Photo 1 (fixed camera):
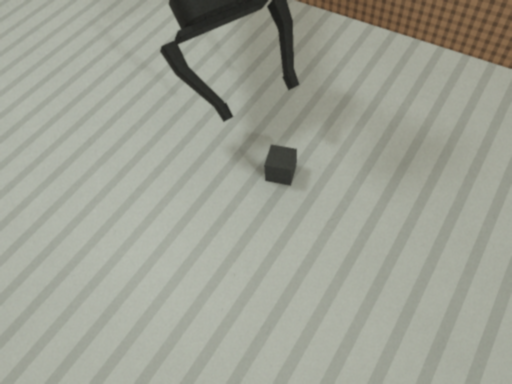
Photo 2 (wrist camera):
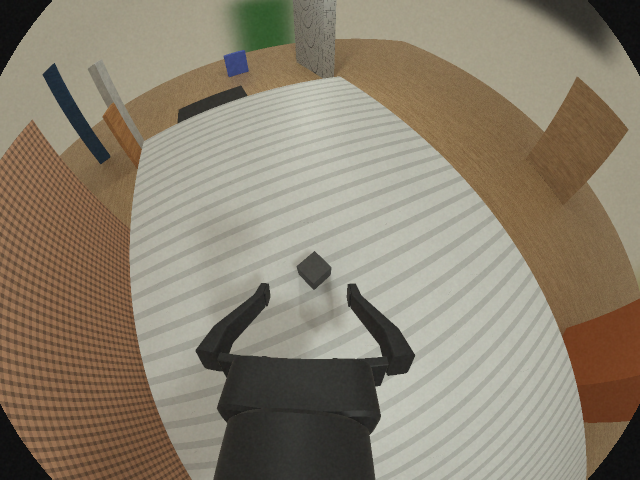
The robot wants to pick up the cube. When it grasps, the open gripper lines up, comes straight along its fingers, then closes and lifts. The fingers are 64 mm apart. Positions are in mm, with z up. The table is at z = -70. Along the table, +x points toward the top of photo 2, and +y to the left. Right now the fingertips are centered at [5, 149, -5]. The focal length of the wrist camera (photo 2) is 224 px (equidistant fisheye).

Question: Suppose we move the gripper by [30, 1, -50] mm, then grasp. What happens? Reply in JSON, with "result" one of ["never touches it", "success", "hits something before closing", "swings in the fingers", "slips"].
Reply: {"result": "slips"}

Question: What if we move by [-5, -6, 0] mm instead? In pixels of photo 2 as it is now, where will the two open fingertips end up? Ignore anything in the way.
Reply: [276, 296] and [354, 296]

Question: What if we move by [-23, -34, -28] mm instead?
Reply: [311, 322] and [380, 320]

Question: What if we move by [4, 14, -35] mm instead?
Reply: [264, 295] and [328, 296]

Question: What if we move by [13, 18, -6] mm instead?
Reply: [253, 277] and [325, 277]
